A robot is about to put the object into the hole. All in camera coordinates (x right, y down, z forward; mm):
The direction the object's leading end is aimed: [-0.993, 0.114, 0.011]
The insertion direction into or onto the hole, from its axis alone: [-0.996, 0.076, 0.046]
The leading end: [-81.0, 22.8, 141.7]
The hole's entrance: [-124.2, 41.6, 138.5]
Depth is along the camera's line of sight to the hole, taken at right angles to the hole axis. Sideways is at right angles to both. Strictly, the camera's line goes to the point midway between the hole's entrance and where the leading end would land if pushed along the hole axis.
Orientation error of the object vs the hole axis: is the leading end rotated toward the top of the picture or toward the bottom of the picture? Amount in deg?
down, 3°

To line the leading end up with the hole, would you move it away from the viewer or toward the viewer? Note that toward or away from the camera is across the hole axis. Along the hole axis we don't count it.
toward

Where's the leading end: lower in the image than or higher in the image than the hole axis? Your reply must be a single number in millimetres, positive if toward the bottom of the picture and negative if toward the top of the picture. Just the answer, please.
-16

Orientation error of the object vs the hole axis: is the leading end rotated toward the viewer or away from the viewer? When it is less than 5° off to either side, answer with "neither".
neither
